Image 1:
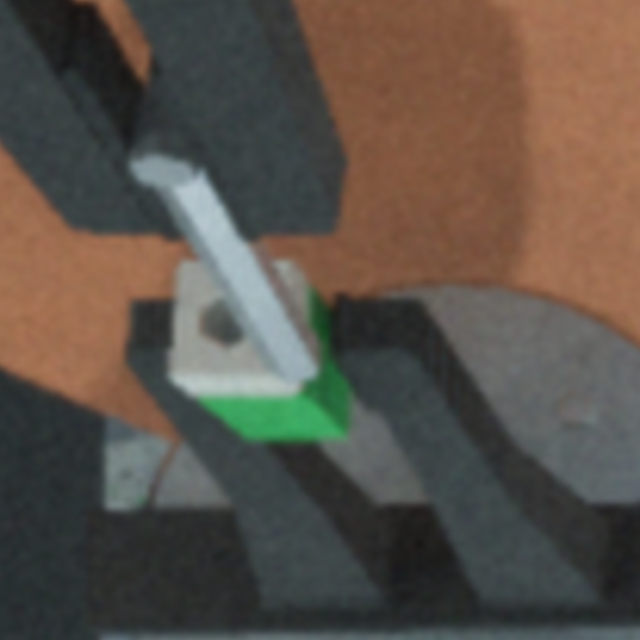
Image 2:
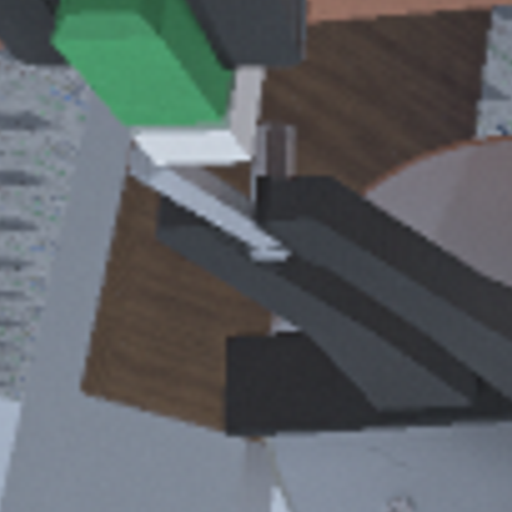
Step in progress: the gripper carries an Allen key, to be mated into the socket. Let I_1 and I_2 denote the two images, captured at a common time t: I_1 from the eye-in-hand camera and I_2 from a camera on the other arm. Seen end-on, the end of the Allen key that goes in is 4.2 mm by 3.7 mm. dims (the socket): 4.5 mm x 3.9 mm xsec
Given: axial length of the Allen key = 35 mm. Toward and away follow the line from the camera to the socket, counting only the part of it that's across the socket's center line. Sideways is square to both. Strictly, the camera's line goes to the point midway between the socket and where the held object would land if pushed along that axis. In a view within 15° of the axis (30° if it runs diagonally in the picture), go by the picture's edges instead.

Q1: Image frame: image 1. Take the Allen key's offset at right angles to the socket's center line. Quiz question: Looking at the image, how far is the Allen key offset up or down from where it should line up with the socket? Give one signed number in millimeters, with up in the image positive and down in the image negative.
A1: -3.5 mm
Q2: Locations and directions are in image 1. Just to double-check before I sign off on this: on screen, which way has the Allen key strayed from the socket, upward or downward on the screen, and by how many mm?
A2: Downward, 3.5 mm
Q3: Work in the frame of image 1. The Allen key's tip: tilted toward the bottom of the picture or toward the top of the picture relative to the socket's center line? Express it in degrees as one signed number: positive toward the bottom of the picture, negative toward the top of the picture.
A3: 11
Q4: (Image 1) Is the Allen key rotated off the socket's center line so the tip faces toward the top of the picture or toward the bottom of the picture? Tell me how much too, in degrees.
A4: Down, 11°
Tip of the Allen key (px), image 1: (296, 361)
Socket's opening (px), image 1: (230, 317)
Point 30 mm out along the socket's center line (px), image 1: (101, 196)
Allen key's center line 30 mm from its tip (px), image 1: (183, 167)
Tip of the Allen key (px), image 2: (147, 158)
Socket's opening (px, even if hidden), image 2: (210, 115)
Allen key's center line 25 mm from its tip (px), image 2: (244, 218)
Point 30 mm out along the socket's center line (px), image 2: (306, 244)
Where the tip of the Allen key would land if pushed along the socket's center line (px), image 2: (145, 156)
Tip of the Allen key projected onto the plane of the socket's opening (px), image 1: (297, 363)
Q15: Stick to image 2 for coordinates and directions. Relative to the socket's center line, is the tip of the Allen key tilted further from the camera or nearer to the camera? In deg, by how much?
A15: Nearer, 8°
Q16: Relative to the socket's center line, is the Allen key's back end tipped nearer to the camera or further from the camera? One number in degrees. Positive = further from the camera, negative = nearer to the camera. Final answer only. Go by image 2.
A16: 8
